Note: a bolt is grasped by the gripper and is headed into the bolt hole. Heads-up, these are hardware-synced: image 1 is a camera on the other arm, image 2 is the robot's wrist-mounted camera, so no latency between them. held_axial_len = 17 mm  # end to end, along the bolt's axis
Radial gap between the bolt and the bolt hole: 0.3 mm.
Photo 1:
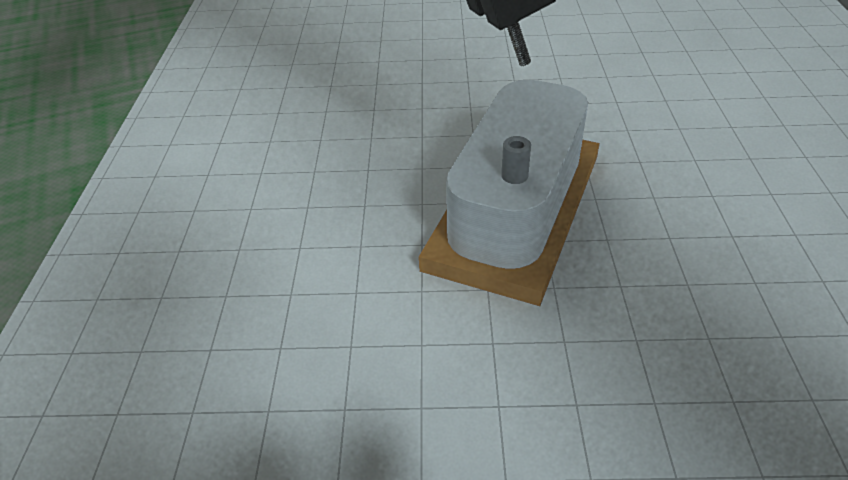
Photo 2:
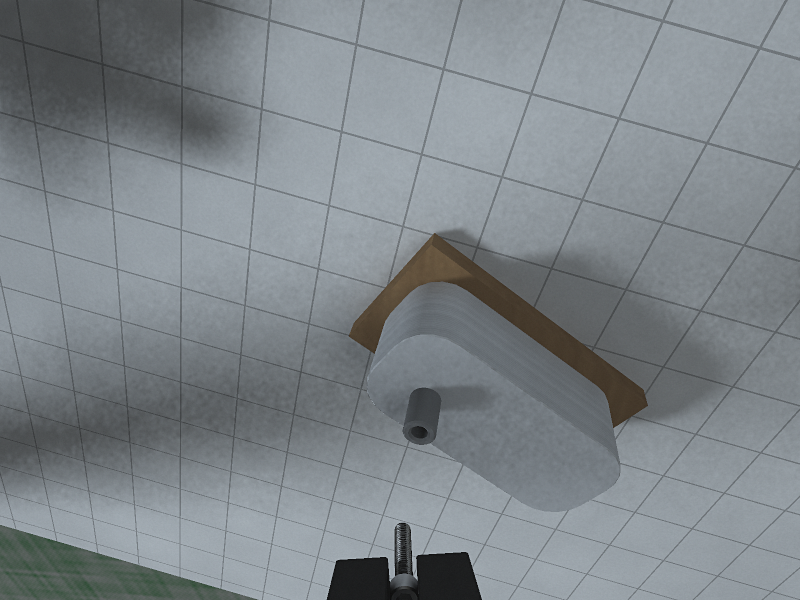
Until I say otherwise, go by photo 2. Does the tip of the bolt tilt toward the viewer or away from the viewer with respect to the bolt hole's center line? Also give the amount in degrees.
away, 20°

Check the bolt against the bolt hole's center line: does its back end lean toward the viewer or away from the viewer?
toward

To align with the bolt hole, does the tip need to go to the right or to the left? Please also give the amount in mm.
0 mm

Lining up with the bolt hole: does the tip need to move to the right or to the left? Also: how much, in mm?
0 mm

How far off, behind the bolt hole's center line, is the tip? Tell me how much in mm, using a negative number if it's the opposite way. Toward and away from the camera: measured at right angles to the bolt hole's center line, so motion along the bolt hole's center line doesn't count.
0

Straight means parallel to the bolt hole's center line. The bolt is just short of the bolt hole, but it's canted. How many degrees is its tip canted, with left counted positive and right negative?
+8°

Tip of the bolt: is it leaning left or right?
Left.

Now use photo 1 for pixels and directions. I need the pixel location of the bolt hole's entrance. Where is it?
(517, 143)

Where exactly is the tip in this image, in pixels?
(525, 63)

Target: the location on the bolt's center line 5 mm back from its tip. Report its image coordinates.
(519, 44)

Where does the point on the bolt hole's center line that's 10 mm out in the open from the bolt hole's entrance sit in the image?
(519, 110)

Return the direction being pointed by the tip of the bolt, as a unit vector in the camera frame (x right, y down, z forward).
[0.38, 0.72, 0.58]

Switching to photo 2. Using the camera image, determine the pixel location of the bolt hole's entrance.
(419, 434)

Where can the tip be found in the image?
(402, 529)

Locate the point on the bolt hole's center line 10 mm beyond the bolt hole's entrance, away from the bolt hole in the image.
(412, 471)

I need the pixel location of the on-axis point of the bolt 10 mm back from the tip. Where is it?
(403, 568)

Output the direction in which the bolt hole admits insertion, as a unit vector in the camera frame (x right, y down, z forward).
[0.16, -0.54, 0.82]

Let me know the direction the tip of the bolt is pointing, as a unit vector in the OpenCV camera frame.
[-0.01, -0.26, 0.97]

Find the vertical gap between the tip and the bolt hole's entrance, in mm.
23 mm

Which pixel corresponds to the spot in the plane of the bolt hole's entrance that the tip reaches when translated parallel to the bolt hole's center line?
(419, 435)

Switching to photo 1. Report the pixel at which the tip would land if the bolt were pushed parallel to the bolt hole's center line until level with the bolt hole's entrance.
(519, 142)

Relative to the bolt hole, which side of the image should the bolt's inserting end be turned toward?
Left

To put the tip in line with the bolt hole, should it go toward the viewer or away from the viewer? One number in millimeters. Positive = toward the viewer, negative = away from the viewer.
0

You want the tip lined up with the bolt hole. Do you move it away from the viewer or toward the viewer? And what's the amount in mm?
0 mm
